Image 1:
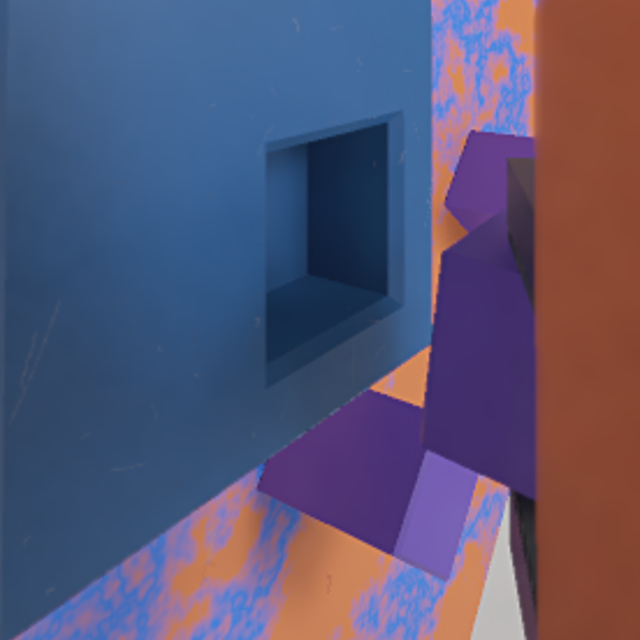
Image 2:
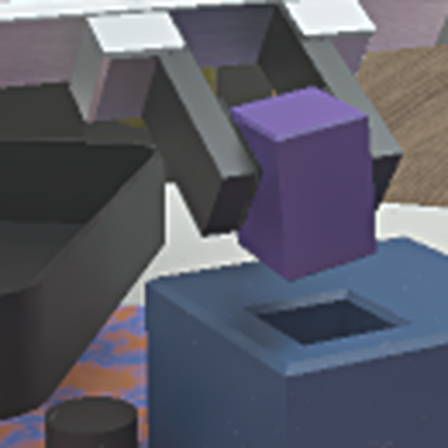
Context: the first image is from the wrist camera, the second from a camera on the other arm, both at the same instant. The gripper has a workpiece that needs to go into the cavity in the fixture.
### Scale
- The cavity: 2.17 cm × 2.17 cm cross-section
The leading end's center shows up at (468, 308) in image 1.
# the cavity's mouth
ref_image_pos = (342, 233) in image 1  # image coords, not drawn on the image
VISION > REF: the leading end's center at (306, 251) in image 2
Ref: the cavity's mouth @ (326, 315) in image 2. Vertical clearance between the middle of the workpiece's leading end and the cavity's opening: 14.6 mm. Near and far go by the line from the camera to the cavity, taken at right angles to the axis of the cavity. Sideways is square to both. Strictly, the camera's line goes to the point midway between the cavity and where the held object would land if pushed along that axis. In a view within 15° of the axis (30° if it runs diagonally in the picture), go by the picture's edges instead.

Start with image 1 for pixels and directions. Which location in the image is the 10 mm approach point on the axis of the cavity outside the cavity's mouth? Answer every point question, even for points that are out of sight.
(416, 249)
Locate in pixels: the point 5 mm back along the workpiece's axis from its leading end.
(512, 324)
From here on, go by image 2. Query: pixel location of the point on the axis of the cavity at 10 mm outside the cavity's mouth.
(326, 266)
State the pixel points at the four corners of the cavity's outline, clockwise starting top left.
(251, 308), (345, 291), (404, 322), (306, 342)
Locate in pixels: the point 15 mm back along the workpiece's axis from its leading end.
(301, 178)
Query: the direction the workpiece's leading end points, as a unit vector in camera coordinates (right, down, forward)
[0.08, 0.96, 0.28]
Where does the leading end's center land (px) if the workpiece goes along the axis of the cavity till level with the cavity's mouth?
(307, 325)
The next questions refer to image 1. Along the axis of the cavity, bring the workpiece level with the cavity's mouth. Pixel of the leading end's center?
(359, 280)
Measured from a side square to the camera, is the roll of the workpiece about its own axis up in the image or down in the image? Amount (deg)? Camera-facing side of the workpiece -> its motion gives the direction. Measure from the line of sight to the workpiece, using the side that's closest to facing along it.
27° down
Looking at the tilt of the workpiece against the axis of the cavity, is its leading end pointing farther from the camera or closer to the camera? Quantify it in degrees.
8° closer
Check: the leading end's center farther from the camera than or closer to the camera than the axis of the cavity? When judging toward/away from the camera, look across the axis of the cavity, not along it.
Farther
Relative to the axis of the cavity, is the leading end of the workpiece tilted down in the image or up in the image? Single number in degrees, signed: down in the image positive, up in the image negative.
-5
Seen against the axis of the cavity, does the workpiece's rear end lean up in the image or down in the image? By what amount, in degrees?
5° down
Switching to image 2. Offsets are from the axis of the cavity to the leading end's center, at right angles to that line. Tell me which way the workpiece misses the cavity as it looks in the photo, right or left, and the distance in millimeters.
Left, 3.8 millimeters
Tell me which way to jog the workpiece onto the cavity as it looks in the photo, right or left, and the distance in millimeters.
Right, 3.8 millimeters
